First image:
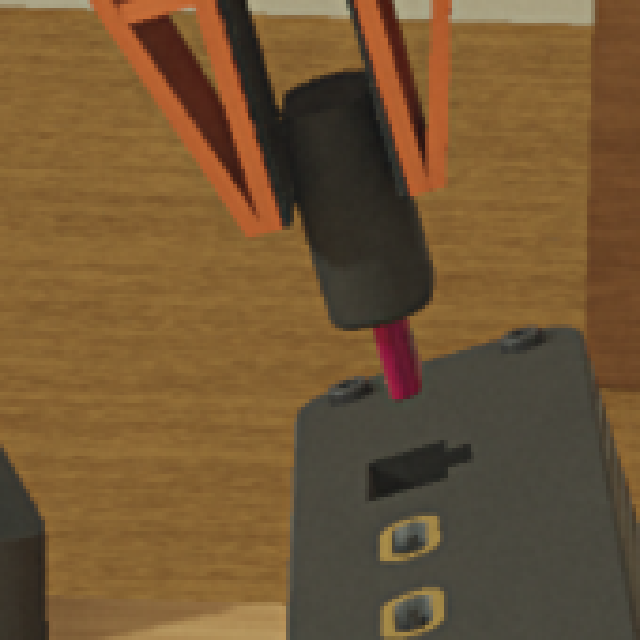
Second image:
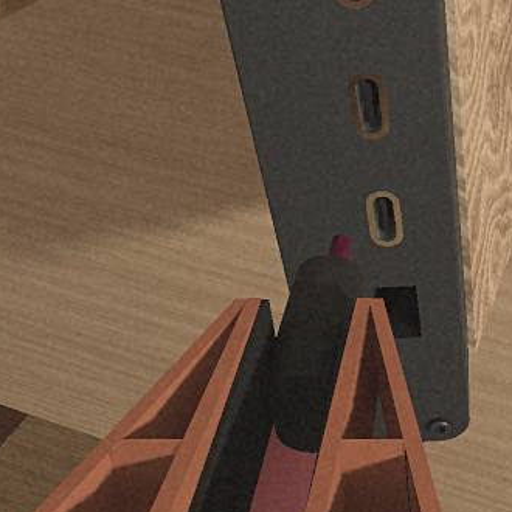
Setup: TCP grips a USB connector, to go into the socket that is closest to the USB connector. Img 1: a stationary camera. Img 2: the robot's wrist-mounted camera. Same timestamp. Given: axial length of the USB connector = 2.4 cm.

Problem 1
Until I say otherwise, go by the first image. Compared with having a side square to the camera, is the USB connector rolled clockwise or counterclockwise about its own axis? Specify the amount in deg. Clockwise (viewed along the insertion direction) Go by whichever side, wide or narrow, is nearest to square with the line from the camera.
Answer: 6 deg clockwise
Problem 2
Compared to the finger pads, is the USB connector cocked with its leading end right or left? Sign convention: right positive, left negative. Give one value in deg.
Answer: 0
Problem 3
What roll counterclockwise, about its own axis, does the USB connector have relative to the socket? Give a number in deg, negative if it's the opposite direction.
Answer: -2
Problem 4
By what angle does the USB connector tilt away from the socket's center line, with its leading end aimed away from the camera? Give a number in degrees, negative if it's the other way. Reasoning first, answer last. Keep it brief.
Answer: Leading end at [407, 384]
20 mm back along its center line: [340, 143]
If it were straight, that would be at [332, 143]
The difference has a component of 2.1 px towards the camera
At about 2.57 px/mm, that's 2.1 / 2.57 = 0.8 mm
Its rear end leans asin(0.8 / 20) = 2° that way, so its leading end points away from the camera
So: +2
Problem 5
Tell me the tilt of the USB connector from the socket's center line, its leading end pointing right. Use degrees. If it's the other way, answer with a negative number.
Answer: -2
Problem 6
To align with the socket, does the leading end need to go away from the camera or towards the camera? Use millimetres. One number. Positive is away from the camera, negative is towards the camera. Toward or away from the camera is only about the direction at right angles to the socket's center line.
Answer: +5.8
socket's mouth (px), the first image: [410, 538]
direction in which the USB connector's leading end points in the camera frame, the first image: [0.26, 0.88, 0.40]
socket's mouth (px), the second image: [384, 219]
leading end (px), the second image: [342, 258]
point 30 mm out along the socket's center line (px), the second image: [365, 389]
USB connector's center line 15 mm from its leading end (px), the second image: [322, 347]
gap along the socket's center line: 13.8 mm
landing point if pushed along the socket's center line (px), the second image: [354, 191]
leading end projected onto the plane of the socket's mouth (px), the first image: [457, 545]
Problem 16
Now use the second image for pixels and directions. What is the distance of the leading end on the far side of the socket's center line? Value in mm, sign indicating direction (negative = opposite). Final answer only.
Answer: -4.6
